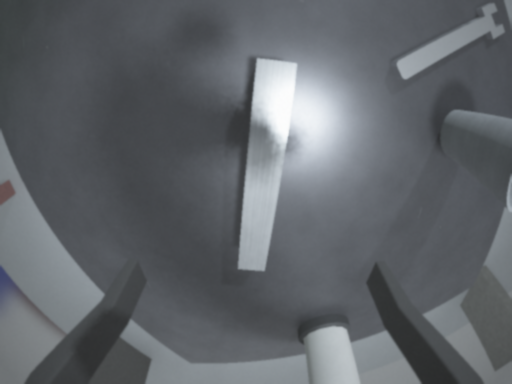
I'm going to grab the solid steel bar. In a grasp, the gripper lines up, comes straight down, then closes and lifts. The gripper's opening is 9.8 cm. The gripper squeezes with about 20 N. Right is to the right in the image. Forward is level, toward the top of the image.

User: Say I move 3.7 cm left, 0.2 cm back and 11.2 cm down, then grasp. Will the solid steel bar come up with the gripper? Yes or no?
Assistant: No

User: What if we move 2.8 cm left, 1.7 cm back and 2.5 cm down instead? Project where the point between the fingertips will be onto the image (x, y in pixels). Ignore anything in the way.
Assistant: (204, 262)

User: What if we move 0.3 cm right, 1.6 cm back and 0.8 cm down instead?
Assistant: (262, 288)

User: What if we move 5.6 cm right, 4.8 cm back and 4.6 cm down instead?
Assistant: (335, 269)

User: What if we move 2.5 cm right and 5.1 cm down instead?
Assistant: (300, 210)
